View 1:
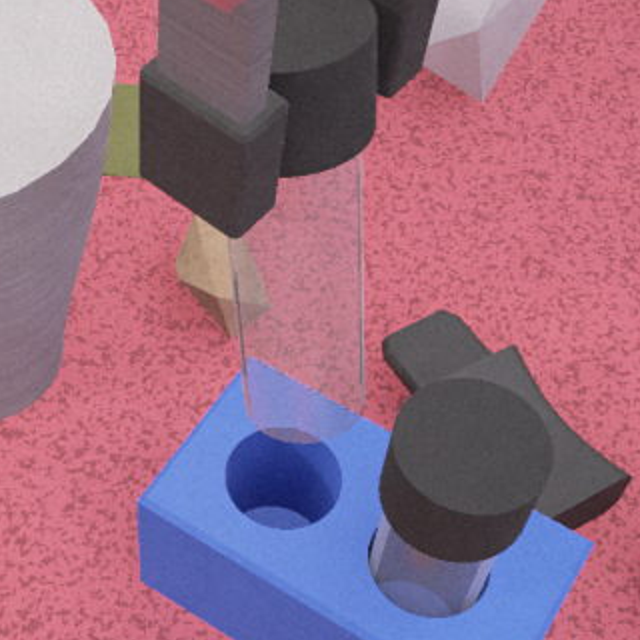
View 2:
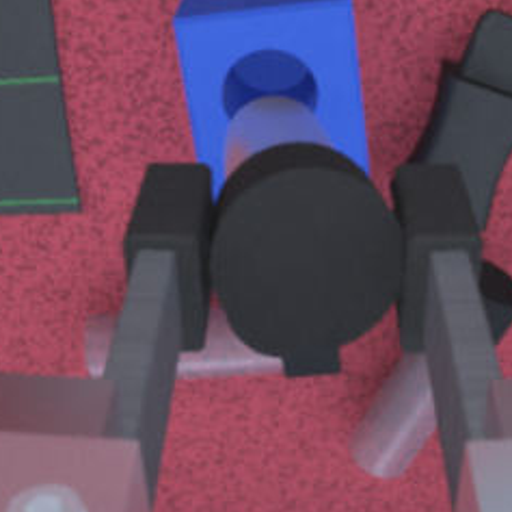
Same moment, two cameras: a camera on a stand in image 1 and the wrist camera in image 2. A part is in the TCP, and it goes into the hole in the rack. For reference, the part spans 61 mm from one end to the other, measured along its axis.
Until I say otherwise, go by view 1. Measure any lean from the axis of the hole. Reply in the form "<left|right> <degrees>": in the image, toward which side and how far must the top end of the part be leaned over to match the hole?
right 8.2

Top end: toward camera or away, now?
away

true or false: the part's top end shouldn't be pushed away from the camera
true

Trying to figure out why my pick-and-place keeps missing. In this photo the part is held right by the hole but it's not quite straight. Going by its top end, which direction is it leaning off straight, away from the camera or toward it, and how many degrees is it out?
Away from the camera, 9.7°

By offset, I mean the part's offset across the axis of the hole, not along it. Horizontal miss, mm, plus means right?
1.5 mm

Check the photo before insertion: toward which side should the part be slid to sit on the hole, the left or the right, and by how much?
The left, 1.5 mm
